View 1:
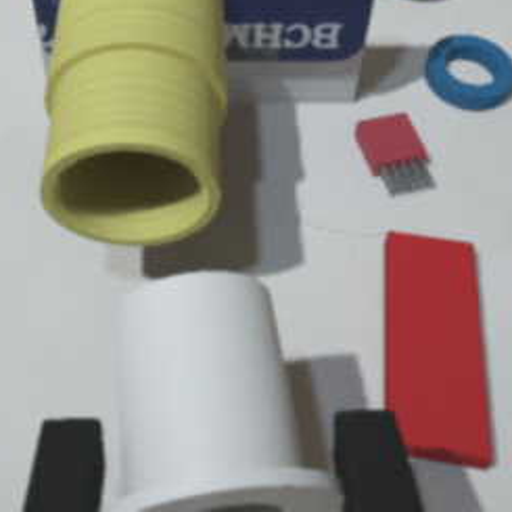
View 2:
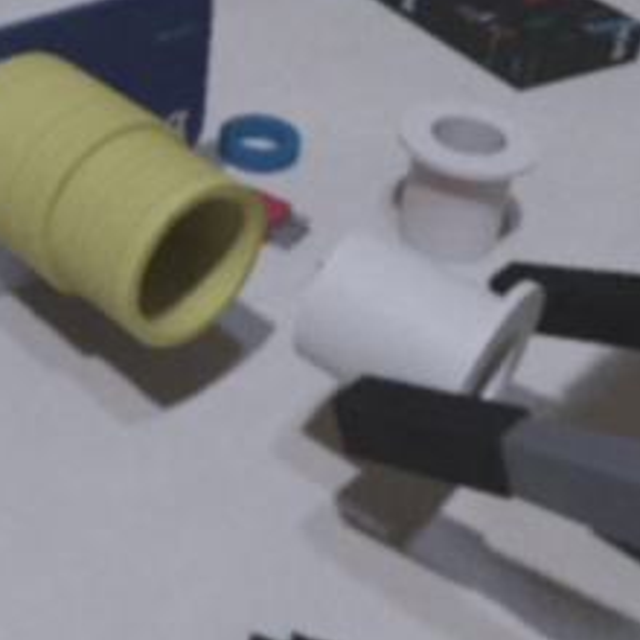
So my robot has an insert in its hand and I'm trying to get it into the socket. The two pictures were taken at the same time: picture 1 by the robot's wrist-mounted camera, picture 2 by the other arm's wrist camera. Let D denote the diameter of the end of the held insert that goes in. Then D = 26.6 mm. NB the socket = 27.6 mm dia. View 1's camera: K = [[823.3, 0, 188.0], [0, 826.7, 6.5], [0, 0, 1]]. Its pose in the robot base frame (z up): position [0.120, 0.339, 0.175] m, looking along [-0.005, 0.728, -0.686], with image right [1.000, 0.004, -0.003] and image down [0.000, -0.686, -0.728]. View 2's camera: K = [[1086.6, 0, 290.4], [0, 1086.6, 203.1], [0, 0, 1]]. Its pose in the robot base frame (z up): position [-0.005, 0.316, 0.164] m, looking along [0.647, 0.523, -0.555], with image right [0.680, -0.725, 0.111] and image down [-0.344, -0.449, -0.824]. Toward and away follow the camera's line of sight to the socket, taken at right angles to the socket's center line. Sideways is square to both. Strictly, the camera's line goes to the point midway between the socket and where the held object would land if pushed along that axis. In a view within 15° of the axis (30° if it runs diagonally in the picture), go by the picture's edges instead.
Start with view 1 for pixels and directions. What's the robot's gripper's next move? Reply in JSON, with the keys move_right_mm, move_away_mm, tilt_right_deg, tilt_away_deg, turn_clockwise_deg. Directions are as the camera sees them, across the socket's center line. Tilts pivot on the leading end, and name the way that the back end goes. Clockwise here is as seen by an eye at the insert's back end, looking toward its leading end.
{"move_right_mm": -11.7, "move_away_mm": 2.9, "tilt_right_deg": -8, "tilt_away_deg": -3, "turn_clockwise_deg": 0}
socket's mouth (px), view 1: [129, 198]
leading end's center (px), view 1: [192, 309]
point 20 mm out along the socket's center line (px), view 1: [123, 298]
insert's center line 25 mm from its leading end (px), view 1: [214, 476]
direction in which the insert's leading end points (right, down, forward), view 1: [-0.12, -0.72, 0.68]
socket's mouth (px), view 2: [199, 266]
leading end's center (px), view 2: [337, 292]
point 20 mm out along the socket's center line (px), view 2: [277, 321]
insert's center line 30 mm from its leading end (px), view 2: [483, 378]
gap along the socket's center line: 23.1 mm
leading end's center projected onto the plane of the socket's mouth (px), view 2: [246, 232]
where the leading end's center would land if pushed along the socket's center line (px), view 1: [192, 191]

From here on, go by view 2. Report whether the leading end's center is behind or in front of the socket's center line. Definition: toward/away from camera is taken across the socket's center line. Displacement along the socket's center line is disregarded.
behind

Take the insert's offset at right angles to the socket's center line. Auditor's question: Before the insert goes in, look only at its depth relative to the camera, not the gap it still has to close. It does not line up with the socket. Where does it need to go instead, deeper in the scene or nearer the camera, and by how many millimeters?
Nearer the camera, 6.6 mm
